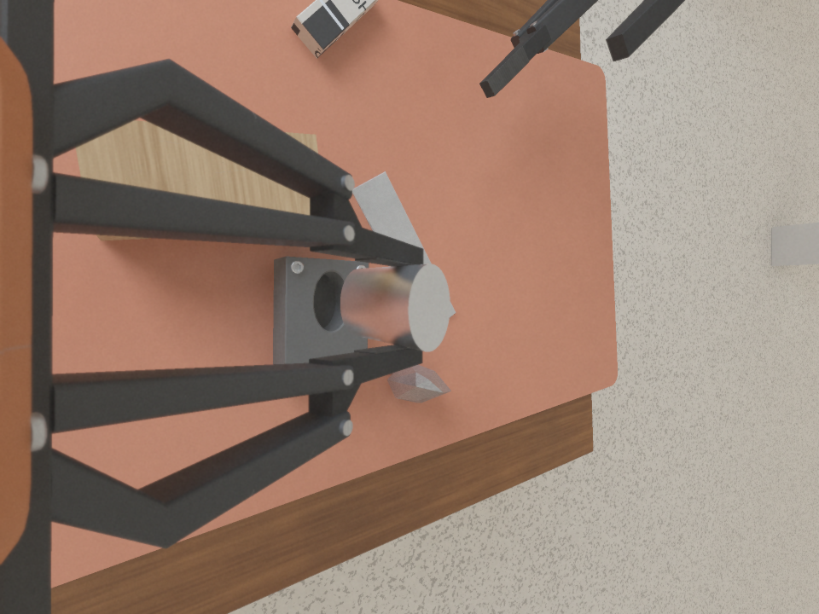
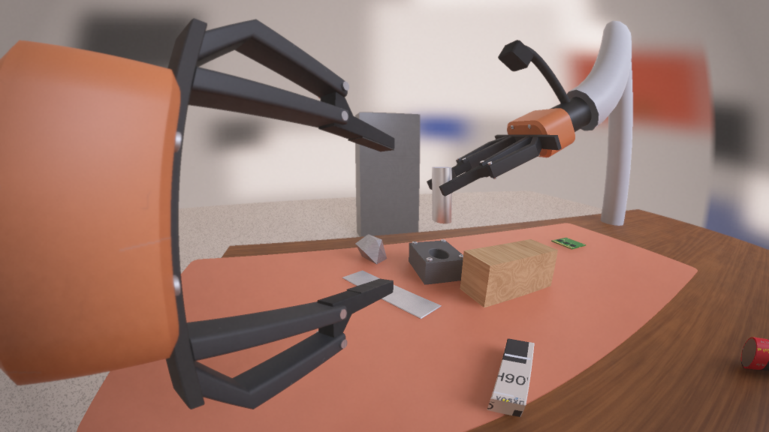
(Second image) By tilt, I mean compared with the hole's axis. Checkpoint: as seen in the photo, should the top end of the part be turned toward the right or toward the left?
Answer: right
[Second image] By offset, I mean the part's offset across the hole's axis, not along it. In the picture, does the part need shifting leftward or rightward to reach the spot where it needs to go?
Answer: It needs shifting leftward.
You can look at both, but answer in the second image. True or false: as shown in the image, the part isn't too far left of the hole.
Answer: True
